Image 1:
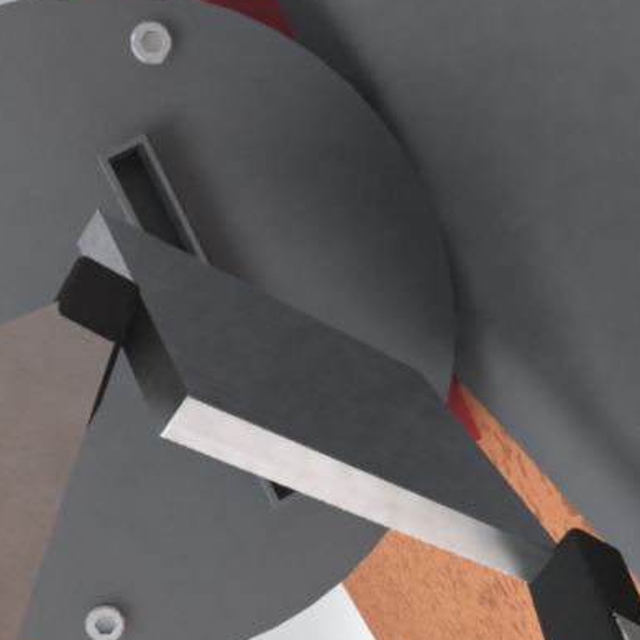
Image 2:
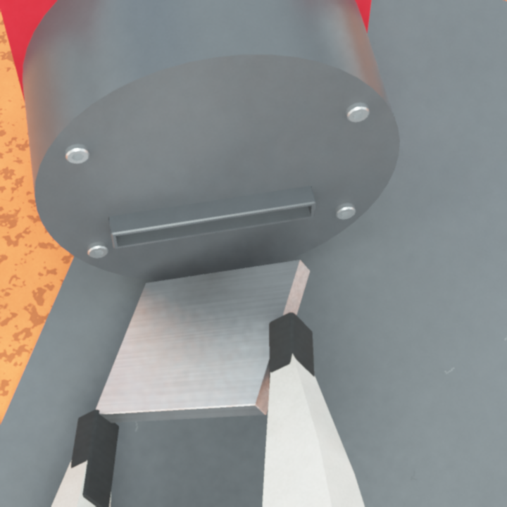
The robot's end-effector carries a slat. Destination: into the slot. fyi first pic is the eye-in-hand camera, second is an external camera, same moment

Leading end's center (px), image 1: (263, 311)
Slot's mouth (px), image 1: (212, 327)
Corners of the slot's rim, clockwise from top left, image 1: (107, 159), (142, 141), (311, 484), (279, 500)
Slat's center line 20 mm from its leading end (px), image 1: (310, 385)
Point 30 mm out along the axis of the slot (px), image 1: (237, 344)
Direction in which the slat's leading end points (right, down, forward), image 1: [-0.31, -0.55, 0.77]
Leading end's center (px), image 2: (224, 276)
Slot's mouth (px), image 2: (214, 226)
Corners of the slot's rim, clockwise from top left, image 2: (115, 236), (311, 205), (310, 216), (117, 246)
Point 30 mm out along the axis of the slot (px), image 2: (233, 315)
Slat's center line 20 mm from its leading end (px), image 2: (203, 335)
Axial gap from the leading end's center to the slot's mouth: 13.5 mm
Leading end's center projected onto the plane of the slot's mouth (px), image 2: (216, 238)
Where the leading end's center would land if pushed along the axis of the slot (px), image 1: (250, 306)
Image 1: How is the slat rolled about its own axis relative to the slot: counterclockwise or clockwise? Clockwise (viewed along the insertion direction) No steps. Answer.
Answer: Counterclockwise
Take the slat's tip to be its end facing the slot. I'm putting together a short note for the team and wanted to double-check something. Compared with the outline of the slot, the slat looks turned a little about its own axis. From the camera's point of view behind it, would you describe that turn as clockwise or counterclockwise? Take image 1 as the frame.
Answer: Counterclockwise
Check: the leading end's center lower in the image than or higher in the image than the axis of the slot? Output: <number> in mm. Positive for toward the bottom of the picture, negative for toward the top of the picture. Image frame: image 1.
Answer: -3.1
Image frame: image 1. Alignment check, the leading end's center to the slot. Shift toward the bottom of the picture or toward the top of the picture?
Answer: Down
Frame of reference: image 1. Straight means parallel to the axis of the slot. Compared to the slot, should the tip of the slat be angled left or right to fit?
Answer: Right.
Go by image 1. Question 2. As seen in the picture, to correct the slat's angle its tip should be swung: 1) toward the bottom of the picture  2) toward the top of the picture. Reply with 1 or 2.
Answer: 1
